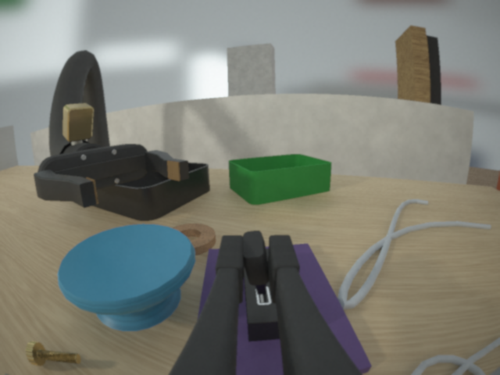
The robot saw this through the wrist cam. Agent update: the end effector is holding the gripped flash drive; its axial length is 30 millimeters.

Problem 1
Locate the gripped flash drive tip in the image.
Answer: (261, 284)
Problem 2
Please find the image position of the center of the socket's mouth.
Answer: (263, 295)
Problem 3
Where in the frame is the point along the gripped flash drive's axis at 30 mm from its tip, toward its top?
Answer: (252, 243)
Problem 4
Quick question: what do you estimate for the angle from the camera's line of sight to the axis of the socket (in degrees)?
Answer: 47°
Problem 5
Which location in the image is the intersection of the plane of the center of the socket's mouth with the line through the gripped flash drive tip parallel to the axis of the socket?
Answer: (261, 303)
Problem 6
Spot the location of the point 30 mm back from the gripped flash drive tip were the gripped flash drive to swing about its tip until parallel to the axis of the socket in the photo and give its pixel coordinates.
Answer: (261, 230)
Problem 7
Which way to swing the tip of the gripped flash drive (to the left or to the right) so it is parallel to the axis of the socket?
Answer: Left
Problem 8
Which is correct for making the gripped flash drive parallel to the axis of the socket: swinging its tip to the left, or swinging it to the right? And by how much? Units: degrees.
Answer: Left, 7°
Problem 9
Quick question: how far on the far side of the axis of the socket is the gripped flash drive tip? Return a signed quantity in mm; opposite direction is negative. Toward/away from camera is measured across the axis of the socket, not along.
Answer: -6.7
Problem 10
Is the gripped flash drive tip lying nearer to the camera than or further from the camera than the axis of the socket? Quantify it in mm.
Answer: Nearer, 6.7 mm
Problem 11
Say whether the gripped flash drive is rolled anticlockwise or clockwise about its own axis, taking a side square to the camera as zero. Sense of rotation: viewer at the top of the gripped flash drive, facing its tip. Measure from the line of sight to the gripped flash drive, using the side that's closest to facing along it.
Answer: Clockwise
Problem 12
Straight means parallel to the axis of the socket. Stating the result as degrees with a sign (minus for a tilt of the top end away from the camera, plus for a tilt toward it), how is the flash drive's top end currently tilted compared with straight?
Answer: +17°
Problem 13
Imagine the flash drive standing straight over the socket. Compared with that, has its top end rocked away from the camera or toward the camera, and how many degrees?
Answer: Toward the camera, 17 degrees.
